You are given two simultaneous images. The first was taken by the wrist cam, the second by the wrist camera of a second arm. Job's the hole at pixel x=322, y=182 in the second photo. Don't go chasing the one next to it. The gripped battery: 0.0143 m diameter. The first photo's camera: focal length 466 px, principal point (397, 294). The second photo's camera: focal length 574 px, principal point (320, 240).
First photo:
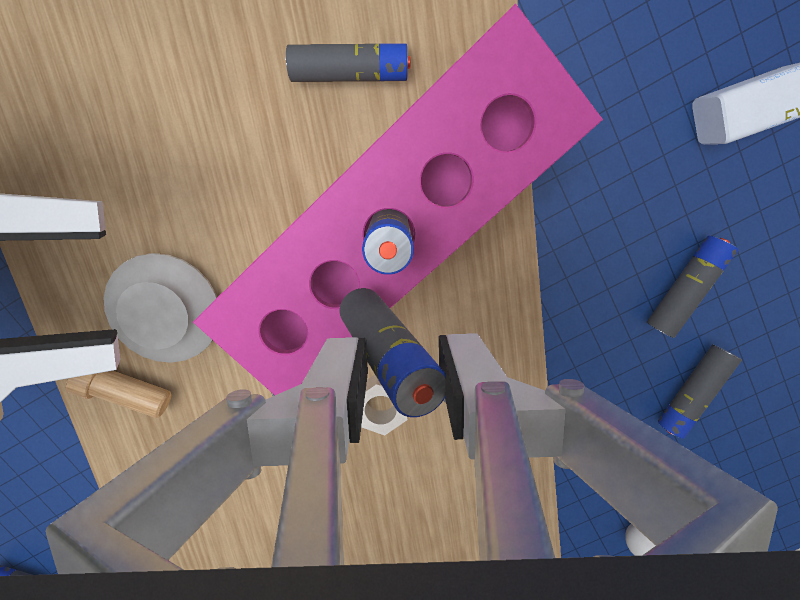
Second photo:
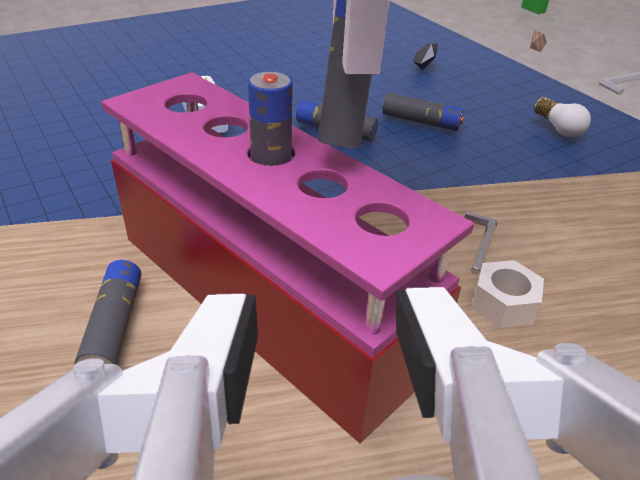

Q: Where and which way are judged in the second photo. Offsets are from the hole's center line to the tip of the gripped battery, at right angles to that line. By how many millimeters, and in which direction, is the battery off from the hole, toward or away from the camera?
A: 9.8 mm away from the camera
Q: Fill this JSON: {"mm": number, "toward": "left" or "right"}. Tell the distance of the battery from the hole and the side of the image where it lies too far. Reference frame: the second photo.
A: {"mm": 4.5, "toward": "right"}
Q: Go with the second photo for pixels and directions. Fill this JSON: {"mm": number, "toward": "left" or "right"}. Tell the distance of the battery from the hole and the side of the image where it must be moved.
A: {"mm": 4.5, "toward": "left"}
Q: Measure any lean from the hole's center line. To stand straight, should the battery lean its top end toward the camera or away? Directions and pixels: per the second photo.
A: toward
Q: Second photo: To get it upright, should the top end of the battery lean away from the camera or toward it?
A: toward
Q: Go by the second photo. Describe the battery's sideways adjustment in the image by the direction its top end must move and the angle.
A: Left, 5°
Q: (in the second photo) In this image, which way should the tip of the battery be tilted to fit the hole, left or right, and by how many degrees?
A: Right, 5 degrees
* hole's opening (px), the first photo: (334, 284)
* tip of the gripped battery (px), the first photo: (360, 308)
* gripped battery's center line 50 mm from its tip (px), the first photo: (422, 392)
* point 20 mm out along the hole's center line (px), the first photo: (326, 302)
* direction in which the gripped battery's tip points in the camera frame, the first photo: [-0.35, -0.37, 0.86]
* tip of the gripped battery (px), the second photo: (338, 143)
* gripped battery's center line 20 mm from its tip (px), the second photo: (348, 81)
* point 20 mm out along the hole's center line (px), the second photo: (325, 127)
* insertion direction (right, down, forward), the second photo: [-0.04, 0.77, 0.64]
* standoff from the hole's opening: 9.2 mm
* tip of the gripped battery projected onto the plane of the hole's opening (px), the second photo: (337, 167)
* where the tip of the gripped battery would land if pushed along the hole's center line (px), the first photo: (362, 299)
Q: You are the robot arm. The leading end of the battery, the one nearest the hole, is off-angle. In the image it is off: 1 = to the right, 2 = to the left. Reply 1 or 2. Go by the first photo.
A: 2
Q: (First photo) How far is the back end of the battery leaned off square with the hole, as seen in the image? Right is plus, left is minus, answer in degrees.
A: 21°
